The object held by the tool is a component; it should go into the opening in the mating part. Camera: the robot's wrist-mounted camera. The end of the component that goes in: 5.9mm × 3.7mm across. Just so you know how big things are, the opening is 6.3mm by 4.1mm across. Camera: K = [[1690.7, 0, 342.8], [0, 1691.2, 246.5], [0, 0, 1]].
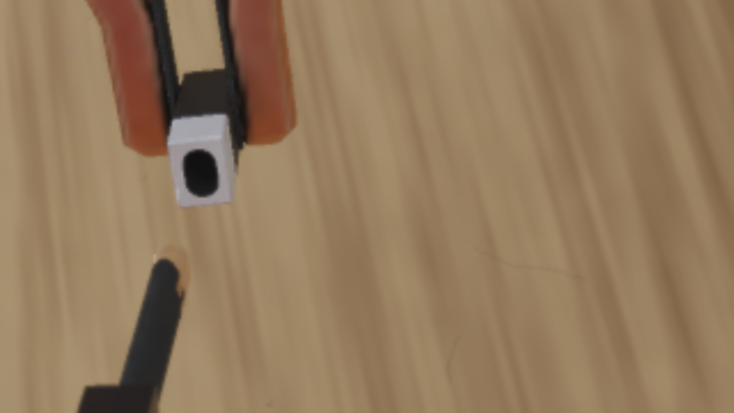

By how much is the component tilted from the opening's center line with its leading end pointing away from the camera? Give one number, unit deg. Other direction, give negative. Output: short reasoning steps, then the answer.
If it were straight, the component would be seen about 27° from end-on
It's seen about 28° from end-on
Its back end leans 28 - 27 = 1° away from the camera, so its leading end points towards the camera
Answer: -1

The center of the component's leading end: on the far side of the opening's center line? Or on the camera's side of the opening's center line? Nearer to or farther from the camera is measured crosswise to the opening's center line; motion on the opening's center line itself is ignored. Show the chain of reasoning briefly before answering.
Leading end at (173, 265), opening at (200, 173)
Gap along the axis ≈ 17.7 mm
Pushed straight in, it lands at (185, 198)
Its miss has a component of 27.4 px away from the camera
Scale that way ≈ 7.64 px/mm
Offset = 27.4 / 7.64 = 3.6 mm
Answer: Far side

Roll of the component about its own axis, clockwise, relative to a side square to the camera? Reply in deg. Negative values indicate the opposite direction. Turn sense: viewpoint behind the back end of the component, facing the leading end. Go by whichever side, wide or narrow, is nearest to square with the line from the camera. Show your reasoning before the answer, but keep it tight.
Across its leading end, its midline runs from (157, 265) to (190, 265)
Square to the camera, that would run from (157, 261) to (189, 269)
So it's rolled about 18° counterclockwise
Answer: -18

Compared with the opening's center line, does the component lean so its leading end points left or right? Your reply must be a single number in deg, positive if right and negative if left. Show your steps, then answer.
Leading end at (173, 265)
20 mm back along its center line: (148, 358)
If it were straight, that would be at (157, 356)
The difference has a component of 7.8 px left
At about 10.1 px/mm, that's 7.8 / 10.1 = 0.8 mm
Its back end leans asin(0.8 / 20) = 2° that way, so its leading end points right
Answer: 2

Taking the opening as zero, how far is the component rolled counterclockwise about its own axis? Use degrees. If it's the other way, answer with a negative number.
-4

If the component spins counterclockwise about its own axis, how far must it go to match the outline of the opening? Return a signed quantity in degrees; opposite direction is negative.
4

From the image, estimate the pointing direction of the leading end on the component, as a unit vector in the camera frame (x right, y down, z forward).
[0.03, -0.45, 0.89]
